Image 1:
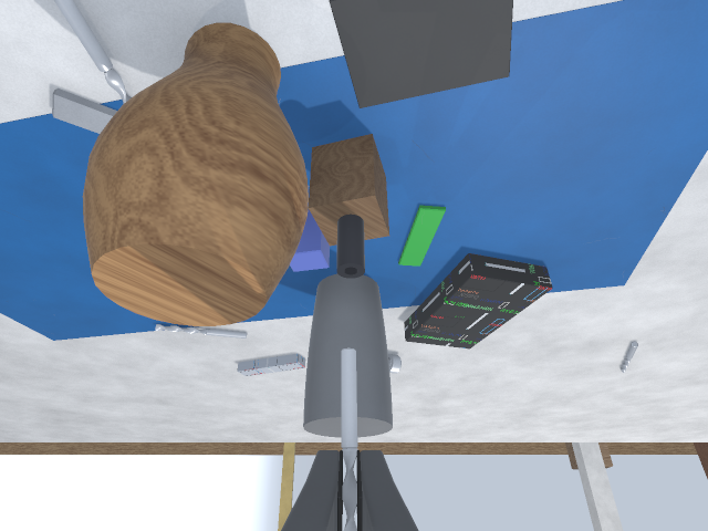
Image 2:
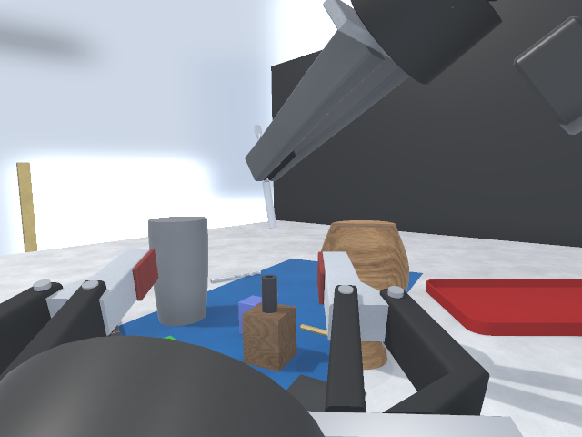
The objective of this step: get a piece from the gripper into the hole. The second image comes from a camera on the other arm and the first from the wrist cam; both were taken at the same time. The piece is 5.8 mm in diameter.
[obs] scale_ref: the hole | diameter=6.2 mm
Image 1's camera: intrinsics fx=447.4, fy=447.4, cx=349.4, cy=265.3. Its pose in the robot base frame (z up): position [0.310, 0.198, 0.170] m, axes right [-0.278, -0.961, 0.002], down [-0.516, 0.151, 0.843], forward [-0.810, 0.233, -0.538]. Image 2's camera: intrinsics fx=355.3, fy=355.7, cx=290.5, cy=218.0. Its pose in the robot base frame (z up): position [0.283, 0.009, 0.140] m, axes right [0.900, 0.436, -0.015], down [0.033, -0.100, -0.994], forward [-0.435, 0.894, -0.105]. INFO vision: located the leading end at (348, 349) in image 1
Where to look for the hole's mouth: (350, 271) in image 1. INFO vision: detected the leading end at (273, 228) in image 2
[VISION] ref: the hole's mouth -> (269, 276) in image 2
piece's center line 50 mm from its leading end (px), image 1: (350, 494)
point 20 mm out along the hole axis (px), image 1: (351, 311)
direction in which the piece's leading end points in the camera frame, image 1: [-0.01, -0.93, 0.38]
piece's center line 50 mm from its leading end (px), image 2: (263, 163)
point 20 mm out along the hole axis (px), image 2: (268, 251)
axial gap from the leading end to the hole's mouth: 38.3 mm
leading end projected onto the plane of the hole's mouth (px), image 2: (274, 277)
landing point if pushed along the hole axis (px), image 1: (348, 265)
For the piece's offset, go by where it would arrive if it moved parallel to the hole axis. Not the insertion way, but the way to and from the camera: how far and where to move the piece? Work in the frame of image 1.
4.3 mm farther from the camera
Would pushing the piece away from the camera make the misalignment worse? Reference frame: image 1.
No
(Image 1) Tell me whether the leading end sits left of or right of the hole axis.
left
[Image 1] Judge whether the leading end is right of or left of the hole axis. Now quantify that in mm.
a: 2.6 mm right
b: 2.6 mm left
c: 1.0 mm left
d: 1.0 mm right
c
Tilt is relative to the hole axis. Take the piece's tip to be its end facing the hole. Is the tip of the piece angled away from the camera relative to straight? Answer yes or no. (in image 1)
no
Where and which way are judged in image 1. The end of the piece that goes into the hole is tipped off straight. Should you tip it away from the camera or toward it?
away
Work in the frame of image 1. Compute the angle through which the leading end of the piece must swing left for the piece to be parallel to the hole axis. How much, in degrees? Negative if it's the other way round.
-1
